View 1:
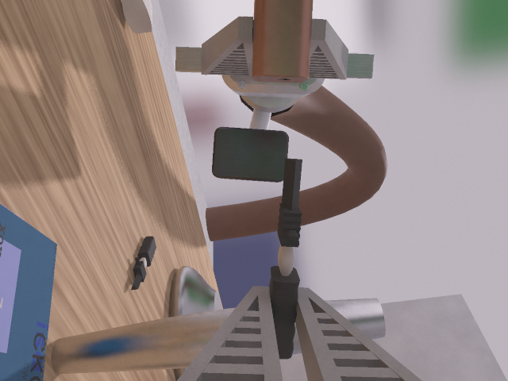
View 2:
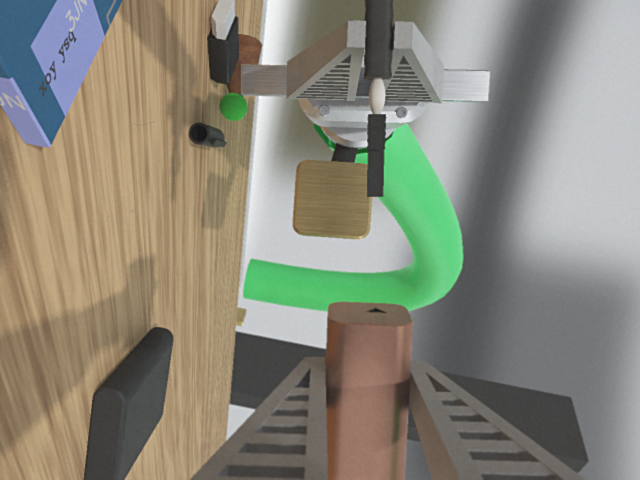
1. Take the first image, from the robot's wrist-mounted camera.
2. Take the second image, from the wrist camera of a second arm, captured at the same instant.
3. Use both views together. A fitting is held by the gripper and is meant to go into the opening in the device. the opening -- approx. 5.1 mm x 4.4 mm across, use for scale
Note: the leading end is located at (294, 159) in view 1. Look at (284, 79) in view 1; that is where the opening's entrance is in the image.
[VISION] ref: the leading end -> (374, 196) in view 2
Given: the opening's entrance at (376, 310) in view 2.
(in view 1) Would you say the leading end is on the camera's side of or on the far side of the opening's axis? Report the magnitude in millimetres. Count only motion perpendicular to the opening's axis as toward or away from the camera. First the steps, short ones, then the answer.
View 1: leading end at (294, 159), opening at (284, 79)
View 2: leading end at (374, 196), opening at (376, 310)
Let g be the gap along the axis, d the offset away from view 1's camera, and s the offset to the right in view 1
s ≈ 4.1 mm
In view 1 it looks 20.8 mm out along the axis: 0.99 g + 0.11 d = 20.8
In view 2 it looks 32.7 mm out along the axis: 0.97 g - 0.25 d + 0.04 s = 32.7
Solving: g = 24.8 mm, d = -34.0 mm
Answer: 34.0 mm to the camera's side

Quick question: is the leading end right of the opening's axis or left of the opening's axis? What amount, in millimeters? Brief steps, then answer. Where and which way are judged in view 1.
Leading end at (294, 159), opening at (284, 79)
Gap along the axis ≈ 24.7 mm
Pushed straight in, it lands at (299, 65)
Its miss has a component of 13.6 px right
Scale that way ≈ 3.33 px/mm
Offset = 13.6 / 3.33 = 4.1 mm
Answer: 4.1 mm right

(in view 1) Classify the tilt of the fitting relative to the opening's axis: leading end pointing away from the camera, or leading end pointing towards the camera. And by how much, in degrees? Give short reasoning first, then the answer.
Leading end at (294, 159)
50 mm back along its center line: (280, 328)
If it were straight, that would be at (285, 334)
The difference has a component of 4.9 px away from the camera
At about 1.57 px/mm, that's 4.9 / 1.57 = 3.1 mm
Its back end leans asin(3.1 / 50) = 4° that way, so its leading end points towards the camera
Answer: 4° towards

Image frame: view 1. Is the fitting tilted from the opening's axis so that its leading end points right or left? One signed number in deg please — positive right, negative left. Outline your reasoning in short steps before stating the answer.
Leading end at (294, 159)
50 mm back along its center line: (280, 328)
If it were straight, that would be at (285, 334)
The difference has a component of 5.8 px left
At about 3.47 px/mm, that's 5.8 / 3.47 = 1.7 mm
Its back end leans asin(1.7 / 50) = 2° that way, so its leading end points right
Answer: 2

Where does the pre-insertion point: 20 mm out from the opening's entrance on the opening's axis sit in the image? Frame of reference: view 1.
(282, 138)

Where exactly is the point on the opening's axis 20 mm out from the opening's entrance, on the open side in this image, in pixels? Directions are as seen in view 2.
(380, 225)

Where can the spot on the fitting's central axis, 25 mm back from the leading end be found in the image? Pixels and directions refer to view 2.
(376, 107)

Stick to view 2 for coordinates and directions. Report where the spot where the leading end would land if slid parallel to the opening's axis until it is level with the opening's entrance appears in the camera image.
(371, 280)
